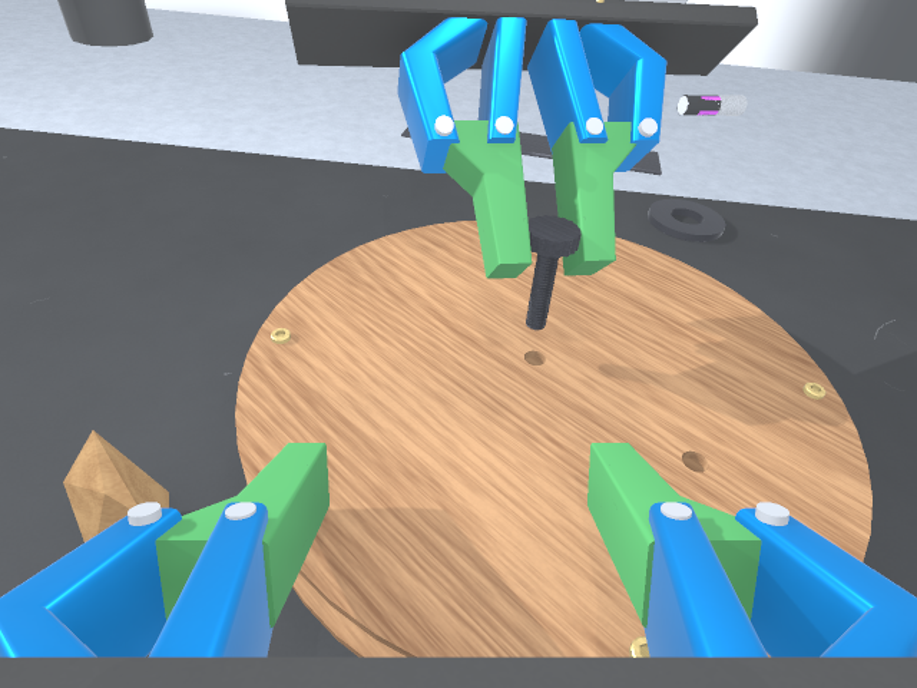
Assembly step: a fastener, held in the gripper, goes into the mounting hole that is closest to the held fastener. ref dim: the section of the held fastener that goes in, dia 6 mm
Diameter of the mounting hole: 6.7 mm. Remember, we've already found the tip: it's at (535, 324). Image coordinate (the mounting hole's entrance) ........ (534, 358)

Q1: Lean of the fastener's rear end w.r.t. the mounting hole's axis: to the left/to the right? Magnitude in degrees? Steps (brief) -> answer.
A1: Tip at (535, 324)
30 mm back along its center line: (552, 231)
If it were straight, that would be at (554, 233)
The difference has a component of 2.2 px to the left
At about 3.96 px/mm, that's 2.2 / 3.96 = 0.6 mm
Its rear end leans asin(0.6 / 30) = 1° that way, so its tip points to the right
Answer: left, 1 degree
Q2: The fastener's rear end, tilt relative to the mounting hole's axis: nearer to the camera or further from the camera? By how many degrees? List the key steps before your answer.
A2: Tip at (535, 324)
30 mm back along its center line: (552, 231)
If it were straight, that would be at (554, 233)
The difference has a component of 1.8 px further from the camera
At about 1.94 px/mm, that's 1.8 / 1.94 = 0.9 mm
Its rear end leans asin(0.9 / 30) = 2° that way, so its tip points nearer to the camera
Answer: further, 2 degrees
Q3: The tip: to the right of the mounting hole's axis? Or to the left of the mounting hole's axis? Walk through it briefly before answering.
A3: Tip at (535, 324), mounting hole at (534, 358)
Gap along the axis ≈ 12.6 mm
Pushed straight in, it lands at (528, 356)
Its miss has a component of 6.4 px to the left
Scale that way ≈ 3.3 px/mm
Offset = 6.4 / 3.3 = 1.9 mm
Answer: left
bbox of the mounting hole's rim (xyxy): [524, 350, 545, 365]
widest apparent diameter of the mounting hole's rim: 22 px
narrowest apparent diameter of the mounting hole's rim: 14 px
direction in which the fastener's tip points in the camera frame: [-0.06, 0.77, 0.64]
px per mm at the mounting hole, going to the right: 3.3
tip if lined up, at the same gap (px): (541, 326)
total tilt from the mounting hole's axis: 2 degrees
